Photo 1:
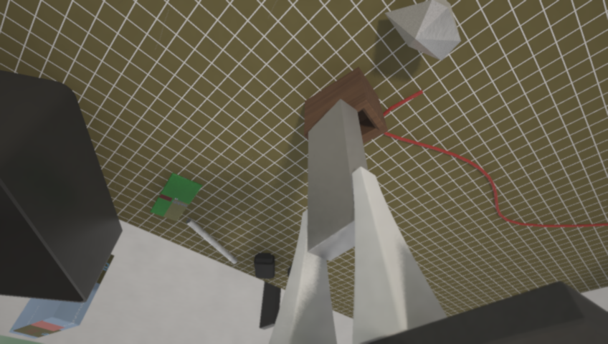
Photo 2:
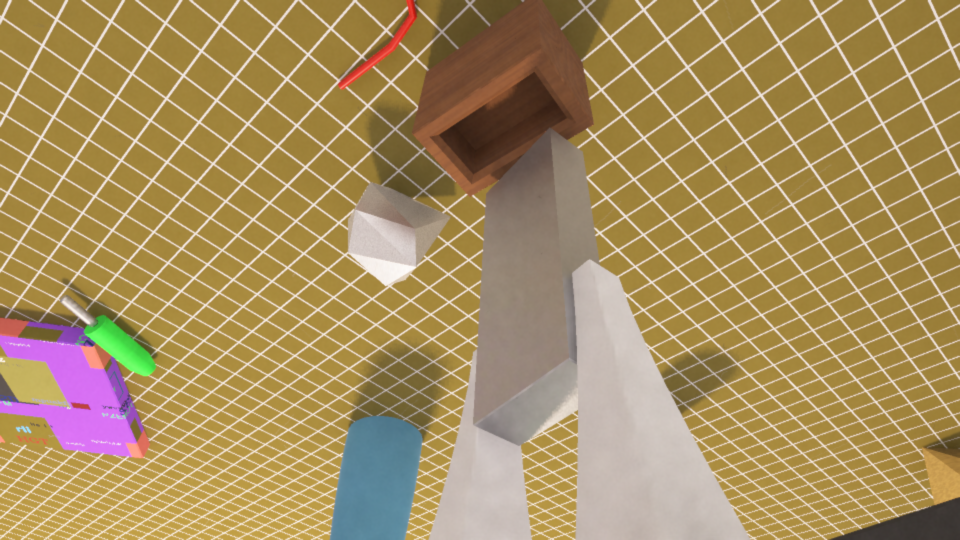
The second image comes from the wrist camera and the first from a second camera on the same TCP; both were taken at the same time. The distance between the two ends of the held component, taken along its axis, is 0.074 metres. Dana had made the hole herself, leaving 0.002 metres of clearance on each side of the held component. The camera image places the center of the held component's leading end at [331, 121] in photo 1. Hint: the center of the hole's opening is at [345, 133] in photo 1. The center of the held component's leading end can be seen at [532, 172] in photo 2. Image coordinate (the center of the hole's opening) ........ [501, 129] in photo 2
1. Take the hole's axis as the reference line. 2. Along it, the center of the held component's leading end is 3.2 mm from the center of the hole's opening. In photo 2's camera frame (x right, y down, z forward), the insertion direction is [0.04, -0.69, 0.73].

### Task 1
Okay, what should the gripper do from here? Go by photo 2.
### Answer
Turn the held component 16° clockwise, as seen from its back end. Shift the held component 8.1 mm left and 11.4 mm toward the camera. Then slide it straight in.
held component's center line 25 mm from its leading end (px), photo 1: [334, 152]
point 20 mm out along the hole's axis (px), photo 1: [348, 157]
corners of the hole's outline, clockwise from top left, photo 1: [316, 137], [362, 111], [376, 130], [330, 153]
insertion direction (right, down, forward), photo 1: [0.01, -0.71, 0.70]
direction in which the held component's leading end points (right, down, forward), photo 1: [0.01, -0.71, 0.70]
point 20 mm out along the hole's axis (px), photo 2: [500, 173]
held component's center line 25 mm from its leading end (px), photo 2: [535, 232]
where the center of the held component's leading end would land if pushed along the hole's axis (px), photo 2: [532, 166]
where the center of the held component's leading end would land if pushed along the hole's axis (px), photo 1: [331, 117]
